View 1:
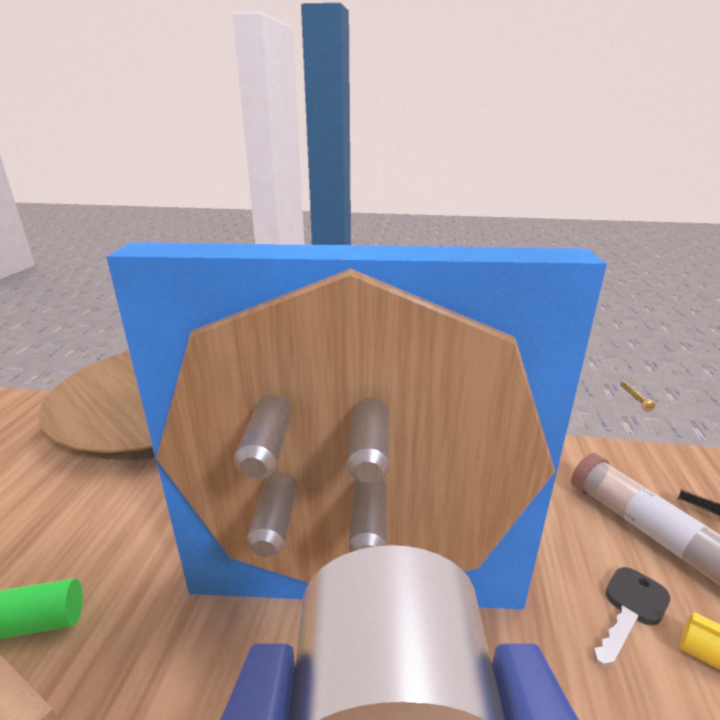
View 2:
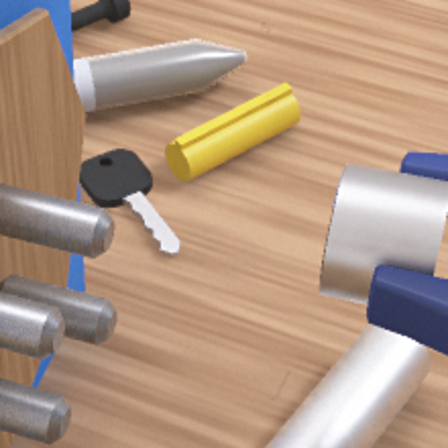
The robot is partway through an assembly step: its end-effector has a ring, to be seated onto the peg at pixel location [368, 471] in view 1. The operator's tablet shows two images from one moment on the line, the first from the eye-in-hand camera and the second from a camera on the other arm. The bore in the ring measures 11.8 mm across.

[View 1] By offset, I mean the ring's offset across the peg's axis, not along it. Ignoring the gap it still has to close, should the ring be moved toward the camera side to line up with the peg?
No
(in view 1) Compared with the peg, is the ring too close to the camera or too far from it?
Too close
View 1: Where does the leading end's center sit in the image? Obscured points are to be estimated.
x=389, y=605
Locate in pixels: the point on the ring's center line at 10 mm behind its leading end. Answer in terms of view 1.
x=393, y=676
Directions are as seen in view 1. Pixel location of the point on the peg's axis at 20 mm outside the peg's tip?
x=364, y=538
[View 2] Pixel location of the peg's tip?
x=109, y=236
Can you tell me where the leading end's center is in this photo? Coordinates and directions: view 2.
x=333, y=228
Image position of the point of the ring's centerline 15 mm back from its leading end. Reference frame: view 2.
x=414, y=244
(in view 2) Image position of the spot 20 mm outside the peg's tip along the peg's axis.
x=205, y=260
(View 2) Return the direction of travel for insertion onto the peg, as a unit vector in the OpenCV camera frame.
[-0.94, -0.24, 0.25]
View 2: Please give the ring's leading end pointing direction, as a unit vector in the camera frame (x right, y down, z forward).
[-0.95, -0.21, 0.22]
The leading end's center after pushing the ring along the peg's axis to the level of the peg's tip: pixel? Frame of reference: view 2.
x=116, y=176
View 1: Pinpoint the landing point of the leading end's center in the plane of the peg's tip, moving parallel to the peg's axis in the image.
x=388, y=429
